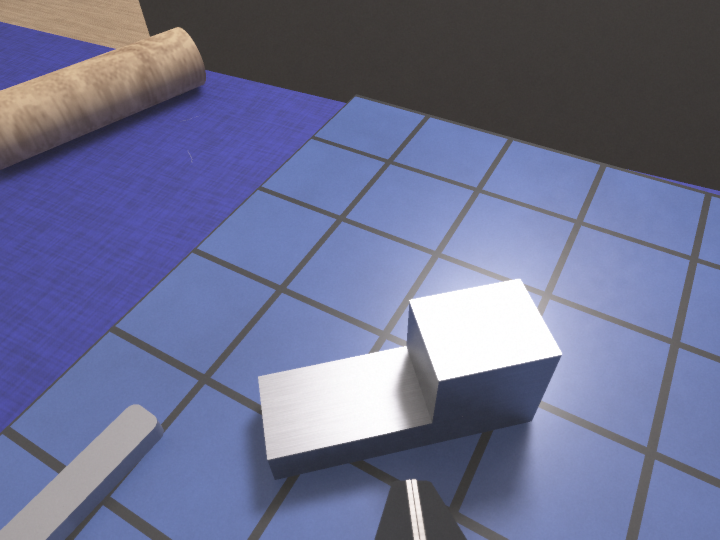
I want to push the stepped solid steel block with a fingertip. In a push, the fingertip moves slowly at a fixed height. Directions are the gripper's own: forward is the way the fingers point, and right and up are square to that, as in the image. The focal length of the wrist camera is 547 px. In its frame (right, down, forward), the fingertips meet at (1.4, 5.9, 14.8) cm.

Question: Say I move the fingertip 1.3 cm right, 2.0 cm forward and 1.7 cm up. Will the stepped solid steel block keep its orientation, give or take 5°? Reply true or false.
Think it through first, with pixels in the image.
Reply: The push goes from (411, 486) to (450, 400).
In the image, it goes mostly up.
The center of mass is at (427, 380). Projected to the push's height, it's at (428, 372).
The push's line passes right of the center of mass.
Pushing up, right of the center of mass, turns it counterclockwise.
Answer: false

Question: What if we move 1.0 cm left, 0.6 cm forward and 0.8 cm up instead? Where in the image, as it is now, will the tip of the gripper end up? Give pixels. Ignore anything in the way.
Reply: (372, 448)

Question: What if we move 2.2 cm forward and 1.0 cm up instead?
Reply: (405, 419)

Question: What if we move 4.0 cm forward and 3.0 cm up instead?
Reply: (401, 340)

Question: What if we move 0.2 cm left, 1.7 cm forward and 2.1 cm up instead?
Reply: (400, 390)

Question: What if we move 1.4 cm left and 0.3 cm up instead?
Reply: (358, 476)

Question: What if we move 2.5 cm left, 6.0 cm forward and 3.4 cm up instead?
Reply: (330, 315)
